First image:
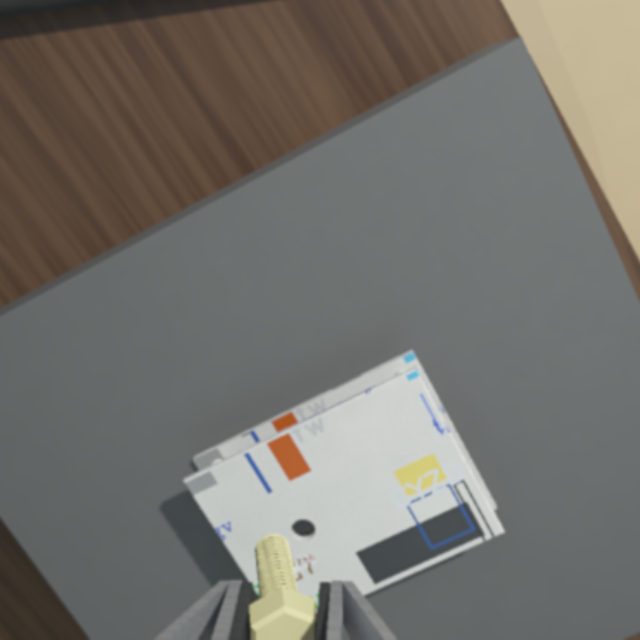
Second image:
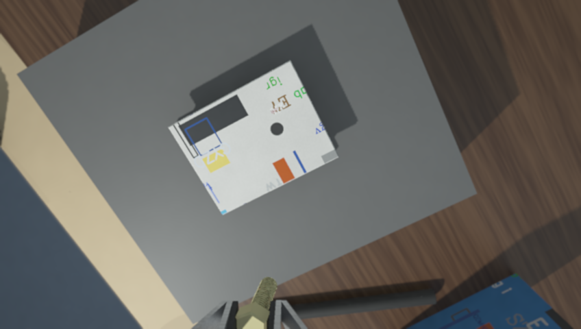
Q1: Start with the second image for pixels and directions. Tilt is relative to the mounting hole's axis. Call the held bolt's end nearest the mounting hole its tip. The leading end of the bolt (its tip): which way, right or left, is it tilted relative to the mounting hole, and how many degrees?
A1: Right, 11°
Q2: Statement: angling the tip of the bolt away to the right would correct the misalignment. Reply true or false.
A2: false
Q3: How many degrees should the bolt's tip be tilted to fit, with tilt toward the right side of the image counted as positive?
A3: -11°
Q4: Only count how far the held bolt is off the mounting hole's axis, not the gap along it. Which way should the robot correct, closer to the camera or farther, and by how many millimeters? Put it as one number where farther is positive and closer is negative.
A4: -41.1 mm
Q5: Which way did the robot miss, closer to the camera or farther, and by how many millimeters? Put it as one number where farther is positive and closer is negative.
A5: +41.1 mm
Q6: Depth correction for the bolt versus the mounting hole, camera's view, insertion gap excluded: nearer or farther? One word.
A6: nearer
